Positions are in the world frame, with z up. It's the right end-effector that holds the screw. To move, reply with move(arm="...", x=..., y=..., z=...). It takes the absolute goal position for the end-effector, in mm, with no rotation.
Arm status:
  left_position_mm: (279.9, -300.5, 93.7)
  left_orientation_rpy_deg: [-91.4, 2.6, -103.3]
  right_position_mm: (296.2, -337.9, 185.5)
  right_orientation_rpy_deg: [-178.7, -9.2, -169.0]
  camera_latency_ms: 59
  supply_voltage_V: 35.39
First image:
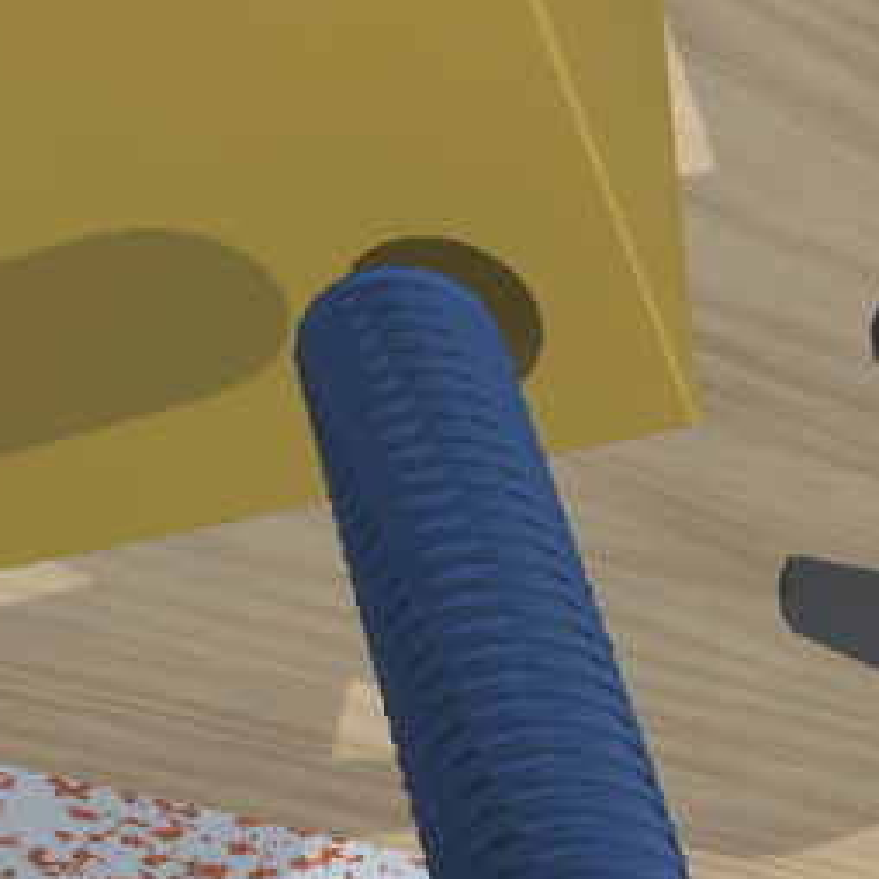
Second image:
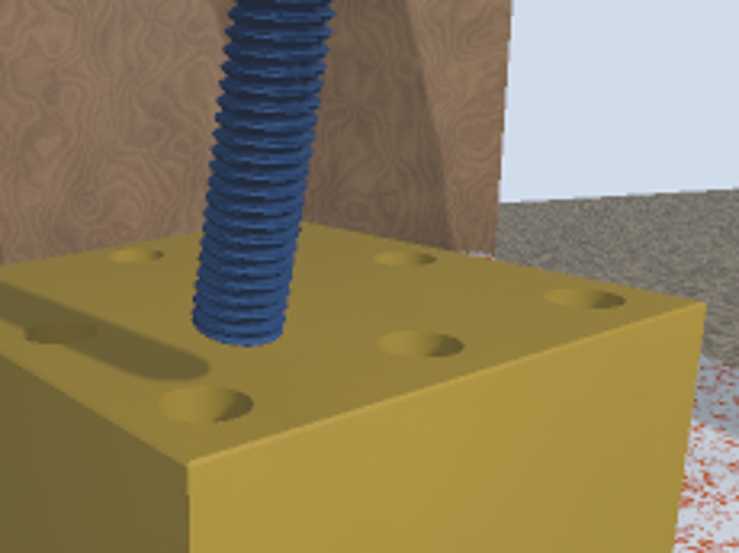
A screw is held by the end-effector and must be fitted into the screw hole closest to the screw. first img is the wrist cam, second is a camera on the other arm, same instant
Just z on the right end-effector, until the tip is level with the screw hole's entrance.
move(arm="right", x=296.2, y=-337.9, z=173.3)
